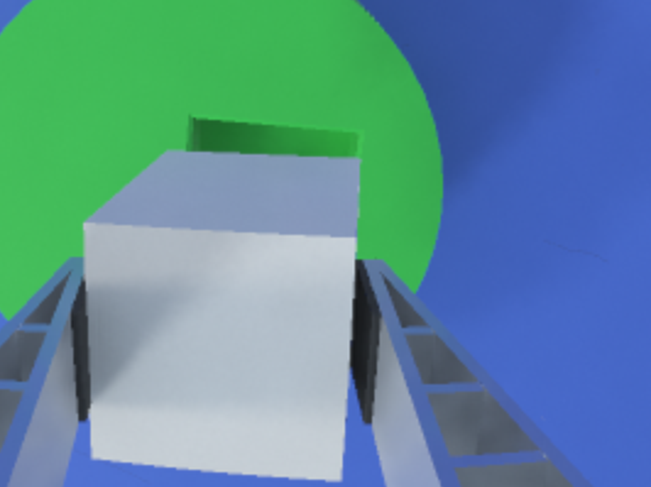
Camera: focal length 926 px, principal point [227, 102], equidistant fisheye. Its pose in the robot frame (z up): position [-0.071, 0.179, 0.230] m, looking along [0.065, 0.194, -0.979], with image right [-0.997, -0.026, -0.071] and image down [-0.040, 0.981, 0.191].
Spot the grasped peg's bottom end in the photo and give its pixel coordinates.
[260, 248]
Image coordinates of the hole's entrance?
[268, 206]
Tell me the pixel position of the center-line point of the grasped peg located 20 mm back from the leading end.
[245, 284]
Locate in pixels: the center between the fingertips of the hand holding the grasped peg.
[225, 311]
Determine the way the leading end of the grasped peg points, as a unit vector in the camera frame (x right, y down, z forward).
[0.15, -0.13, 0.98]
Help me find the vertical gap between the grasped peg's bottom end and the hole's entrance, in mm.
33.5
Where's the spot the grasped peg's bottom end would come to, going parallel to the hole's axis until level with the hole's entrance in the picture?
[266, 193]
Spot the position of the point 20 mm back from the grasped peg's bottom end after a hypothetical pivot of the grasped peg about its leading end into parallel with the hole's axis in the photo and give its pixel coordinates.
[255, 291]
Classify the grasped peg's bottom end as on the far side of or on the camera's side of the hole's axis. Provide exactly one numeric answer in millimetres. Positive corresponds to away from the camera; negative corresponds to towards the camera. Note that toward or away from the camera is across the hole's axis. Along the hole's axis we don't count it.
-2.6
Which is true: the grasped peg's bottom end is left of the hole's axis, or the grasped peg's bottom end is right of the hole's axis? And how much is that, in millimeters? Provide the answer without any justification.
0.7 mm left
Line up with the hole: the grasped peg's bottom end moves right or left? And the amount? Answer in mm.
0.7 mm right
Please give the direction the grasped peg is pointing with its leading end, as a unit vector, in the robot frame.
[-0.08, 0.05, -1.00]
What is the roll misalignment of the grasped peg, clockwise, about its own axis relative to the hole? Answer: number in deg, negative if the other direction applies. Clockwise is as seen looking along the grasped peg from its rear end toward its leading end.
-4
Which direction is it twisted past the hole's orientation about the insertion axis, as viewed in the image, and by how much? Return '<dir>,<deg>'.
counterclockwise,4
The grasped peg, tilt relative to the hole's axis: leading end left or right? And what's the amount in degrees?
5 deg right
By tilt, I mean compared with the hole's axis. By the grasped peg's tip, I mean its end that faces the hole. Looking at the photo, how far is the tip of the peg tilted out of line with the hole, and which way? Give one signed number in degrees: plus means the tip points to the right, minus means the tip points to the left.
5°
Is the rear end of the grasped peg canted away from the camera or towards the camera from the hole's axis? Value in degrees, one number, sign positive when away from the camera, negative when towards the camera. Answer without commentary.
-3
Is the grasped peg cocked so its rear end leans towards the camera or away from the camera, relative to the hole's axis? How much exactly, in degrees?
3 deg towards
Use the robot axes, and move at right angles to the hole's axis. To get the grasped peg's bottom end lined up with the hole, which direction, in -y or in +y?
+y
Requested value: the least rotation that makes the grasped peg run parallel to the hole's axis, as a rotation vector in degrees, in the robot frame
[-3, -5, 0]
